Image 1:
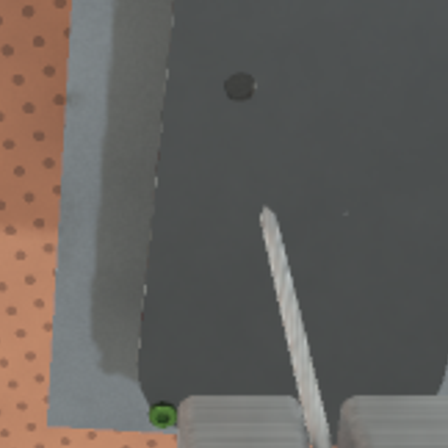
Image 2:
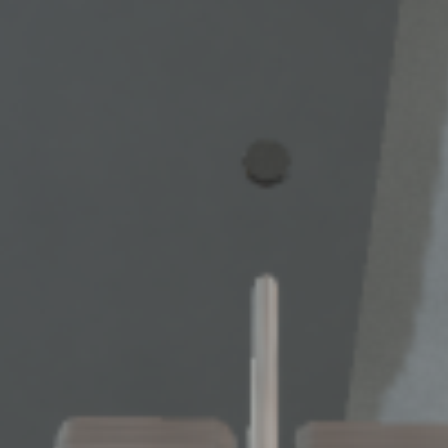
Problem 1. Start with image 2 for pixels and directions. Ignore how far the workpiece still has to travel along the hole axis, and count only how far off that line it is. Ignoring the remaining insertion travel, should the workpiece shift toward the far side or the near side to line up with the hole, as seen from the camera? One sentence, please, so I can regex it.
It should shift toward the far side.

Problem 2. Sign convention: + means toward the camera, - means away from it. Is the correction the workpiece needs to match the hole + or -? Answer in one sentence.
The correction is -.

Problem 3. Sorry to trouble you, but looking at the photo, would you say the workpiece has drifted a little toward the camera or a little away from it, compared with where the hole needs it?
toward
